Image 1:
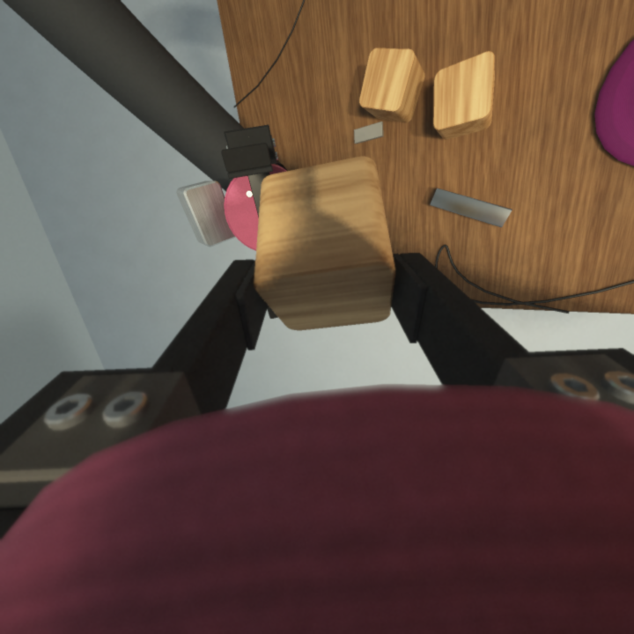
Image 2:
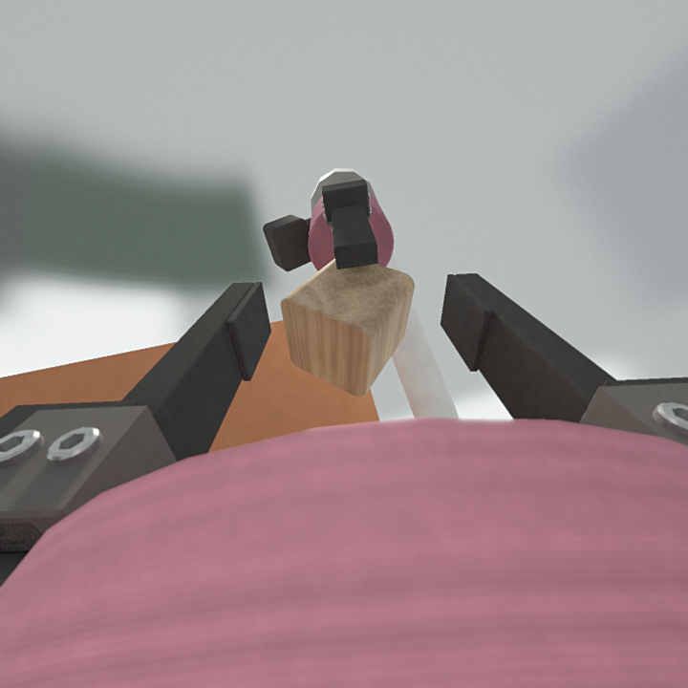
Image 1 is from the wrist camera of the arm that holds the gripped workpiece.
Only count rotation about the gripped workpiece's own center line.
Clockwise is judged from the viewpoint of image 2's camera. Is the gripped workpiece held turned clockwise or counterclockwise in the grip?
clockwise
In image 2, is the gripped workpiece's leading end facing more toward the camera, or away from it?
toward
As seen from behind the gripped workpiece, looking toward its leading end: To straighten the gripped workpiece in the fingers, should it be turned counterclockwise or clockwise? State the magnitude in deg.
clockwise, 10 degrees
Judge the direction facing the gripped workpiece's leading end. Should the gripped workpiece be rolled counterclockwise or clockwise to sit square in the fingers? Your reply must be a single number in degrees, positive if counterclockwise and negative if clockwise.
10
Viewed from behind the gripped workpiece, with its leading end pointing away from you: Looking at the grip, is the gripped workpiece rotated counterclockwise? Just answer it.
yes
